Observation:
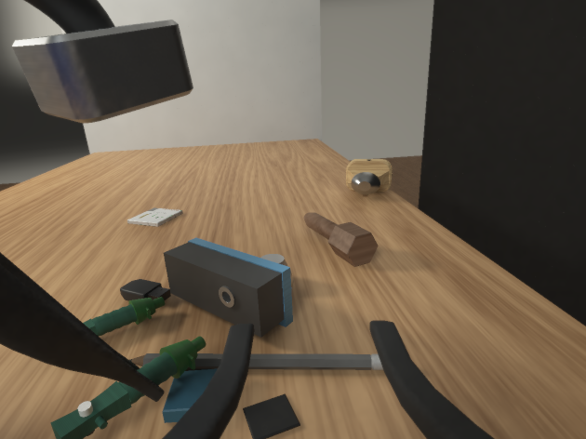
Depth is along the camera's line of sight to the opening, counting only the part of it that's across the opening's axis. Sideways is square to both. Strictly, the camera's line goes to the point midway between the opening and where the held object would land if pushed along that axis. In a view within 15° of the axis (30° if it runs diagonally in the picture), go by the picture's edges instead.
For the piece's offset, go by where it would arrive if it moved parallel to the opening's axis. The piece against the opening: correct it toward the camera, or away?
away
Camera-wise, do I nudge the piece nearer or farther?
farther
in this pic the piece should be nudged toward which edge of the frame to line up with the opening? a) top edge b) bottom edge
a
